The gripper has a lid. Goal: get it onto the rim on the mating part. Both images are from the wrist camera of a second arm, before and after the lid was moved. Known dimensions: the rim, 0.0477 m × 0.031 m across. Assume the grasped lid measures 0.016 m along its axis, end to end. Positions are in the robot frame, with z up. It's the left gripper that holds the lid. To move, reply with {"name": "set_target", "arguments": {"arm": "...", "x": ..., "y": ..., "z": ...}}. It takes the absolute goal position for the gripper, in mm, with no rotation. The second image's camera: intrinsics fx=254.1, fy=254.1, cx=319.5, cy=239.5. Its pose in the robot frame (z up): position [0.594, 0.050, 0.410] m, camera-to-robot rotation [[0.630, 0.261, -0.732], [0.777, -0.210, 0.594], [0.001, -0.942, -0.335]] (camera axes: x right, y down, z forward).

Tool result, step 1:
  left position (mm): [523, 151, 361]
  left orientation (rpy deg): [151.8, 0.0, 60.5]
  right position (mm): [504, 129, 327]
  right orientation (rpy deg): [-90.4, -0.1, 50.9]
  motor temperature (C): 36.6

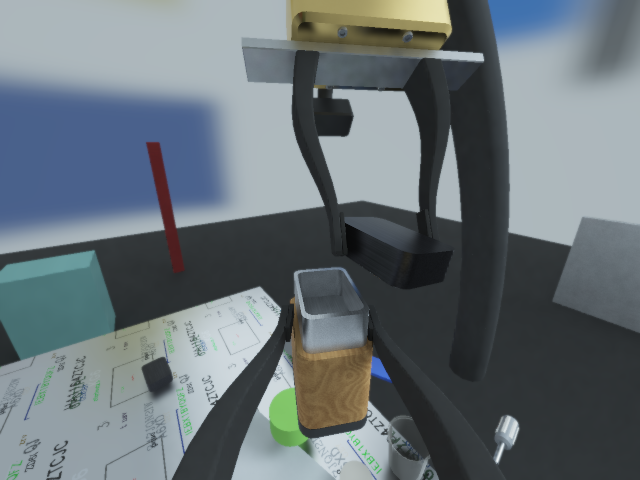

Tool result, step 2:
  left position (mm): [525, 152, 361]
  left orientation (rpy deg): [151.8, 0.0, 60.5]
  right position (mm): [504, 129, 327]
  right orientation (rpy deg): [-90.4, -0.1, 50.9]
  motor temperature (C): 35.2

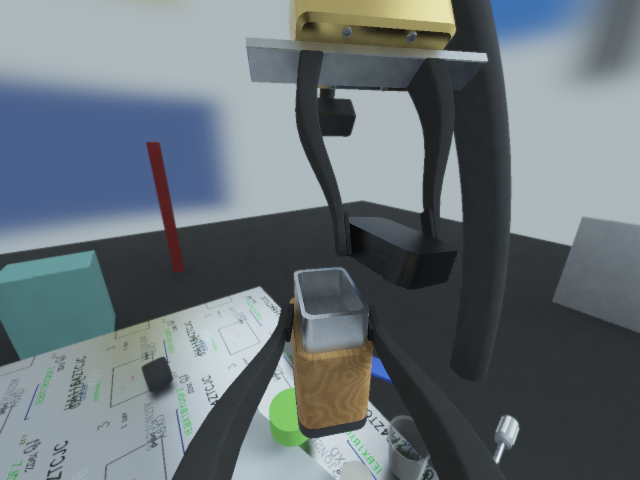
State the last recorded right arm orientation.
[-90.4, -0.1, 50.9]
